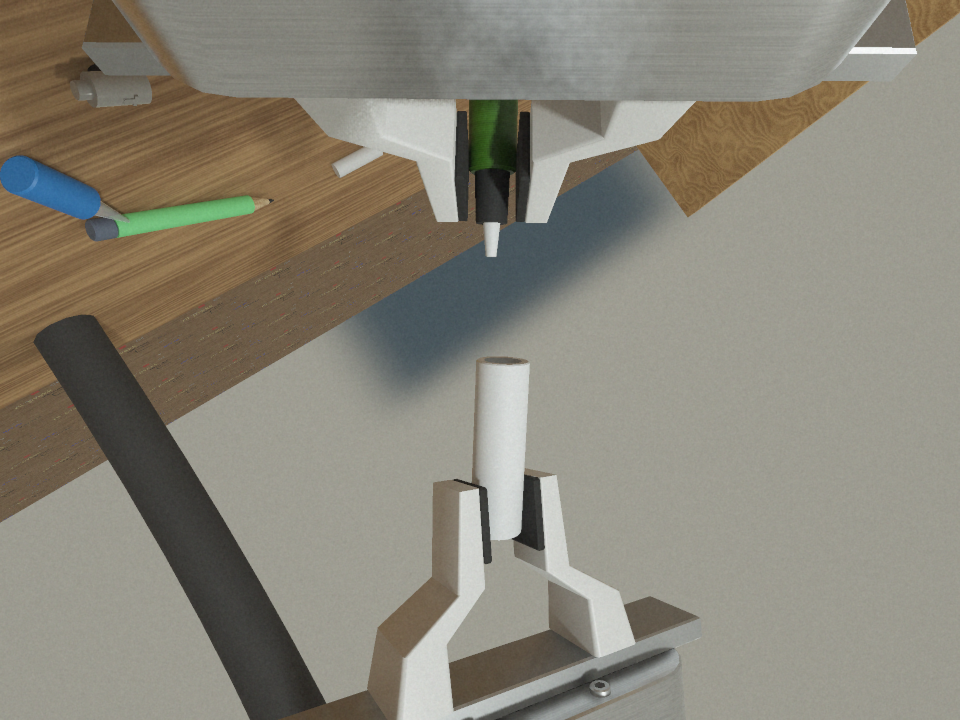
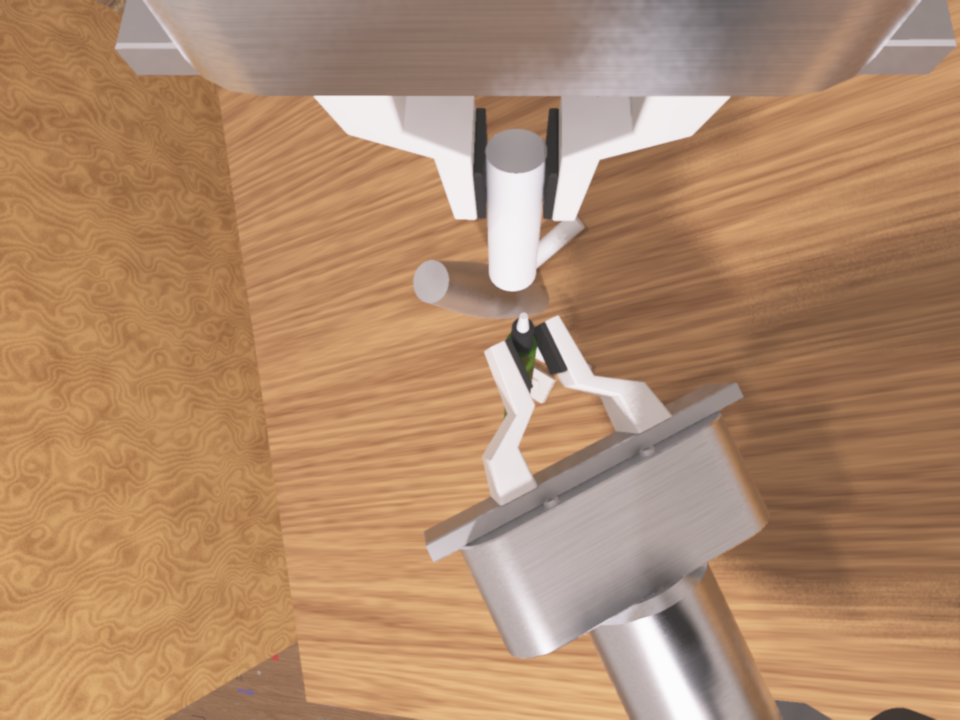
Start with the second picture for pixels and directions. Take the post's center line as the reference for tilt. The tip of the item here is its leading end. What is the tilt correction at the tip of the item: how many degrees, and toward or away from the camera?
3° away from the camera

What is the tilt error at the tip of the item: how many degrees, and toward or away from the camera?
3° toward the camera

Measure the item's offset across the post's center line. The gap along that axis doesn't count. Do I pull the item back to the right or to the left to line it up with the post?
right
